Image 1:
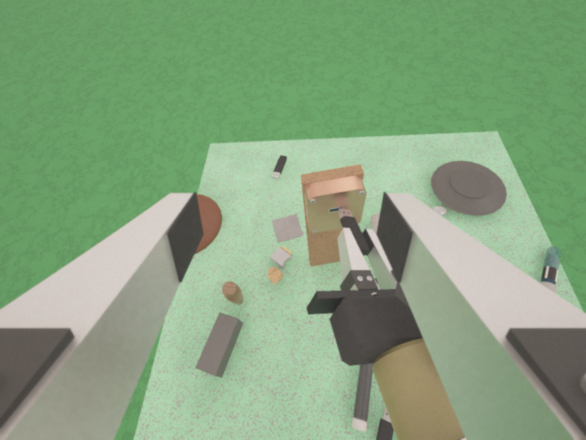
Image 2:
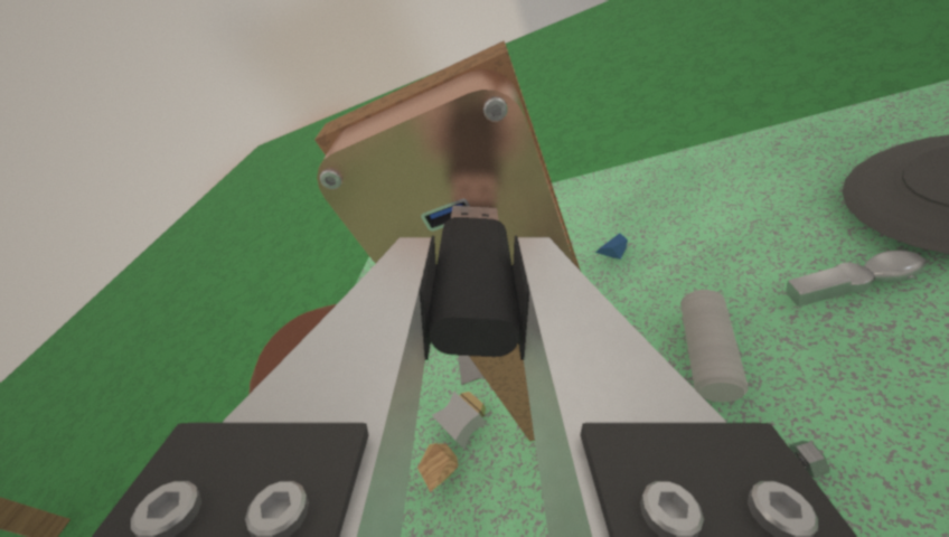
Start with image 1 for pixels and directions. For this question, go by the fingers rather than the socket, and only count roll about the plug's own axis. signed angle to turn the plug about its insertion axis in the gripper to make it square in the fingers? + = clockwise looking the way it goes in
-4°
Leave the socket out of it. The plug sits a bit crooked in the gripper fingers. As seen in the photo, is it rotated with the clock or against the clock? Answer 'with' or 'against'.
with
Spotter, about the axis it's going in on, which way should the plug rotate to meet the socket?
Counterclockwise
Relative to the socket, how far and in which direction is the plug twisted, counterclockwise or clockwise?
It's twisted 27° clockwise.
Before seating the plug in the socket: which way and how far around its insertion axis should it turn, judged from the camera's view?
counterclockwise 27°
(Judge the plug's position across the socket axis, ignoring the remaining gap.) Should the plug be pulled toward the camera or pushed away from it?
pulled
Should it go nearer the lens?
Yes
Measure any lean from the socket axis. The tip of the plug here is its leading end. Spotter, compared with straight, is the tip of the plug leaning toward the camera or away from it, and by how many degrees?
Away from the camera, 10°
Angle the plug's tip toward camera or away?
toward
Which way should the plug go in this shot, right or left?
It should go left.
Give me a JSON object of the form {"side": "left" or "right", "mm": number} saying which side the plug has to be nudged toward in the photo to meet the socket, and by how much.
{"side": "left", "mm": 7}
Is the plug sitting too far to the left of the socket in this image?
No
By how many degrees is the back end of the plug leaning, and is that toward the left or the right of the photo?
6°, toward the right.
